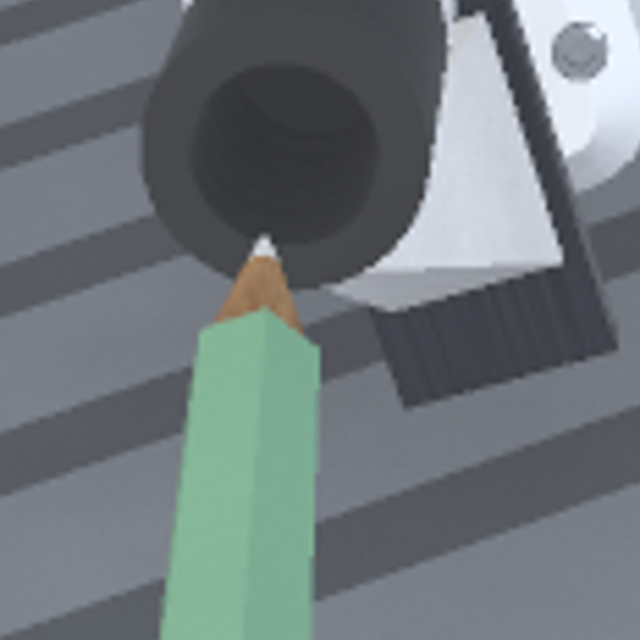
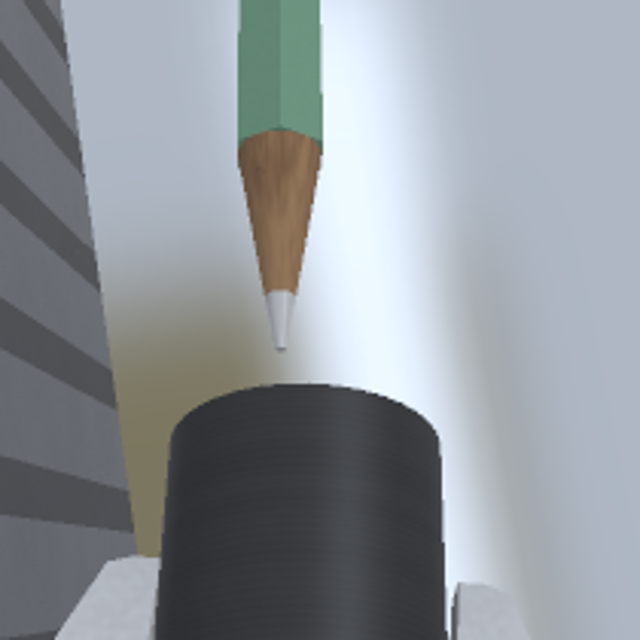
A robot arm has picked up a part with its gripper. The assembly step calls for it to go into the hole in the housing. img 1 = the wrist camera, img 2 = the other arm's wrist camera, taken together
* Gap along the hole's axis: 9 mm
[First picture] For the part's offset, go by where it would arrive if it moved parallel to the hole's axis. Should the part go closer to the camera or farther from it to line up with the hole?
Closer
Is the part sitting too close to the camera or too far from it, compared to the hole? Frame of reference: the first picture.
Too far
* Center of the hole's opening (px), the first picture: (284, 156)
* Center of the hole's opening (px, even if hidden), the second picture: (305, 450)
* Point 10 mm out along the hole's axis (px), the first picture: (266, 216)
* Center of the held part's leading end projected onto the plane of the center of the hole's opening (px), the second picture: (276, 456)
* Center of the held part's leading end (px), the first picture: (264, 243)
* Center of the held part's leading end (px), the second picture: (280, 349)
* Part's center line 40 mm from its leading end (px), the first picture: (237, 578)
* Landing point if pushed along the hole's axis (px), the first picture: (280, 188)
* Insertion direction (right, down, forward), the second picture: [0.01, 0.83, -0.56]
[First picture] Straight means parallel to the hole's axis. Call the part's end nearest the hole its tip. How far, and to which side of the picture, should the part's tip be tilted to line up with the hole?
5° to the right
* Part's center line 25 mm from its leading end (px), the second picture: (279, 79)
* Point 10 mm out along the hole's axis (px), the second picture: (308, 329)
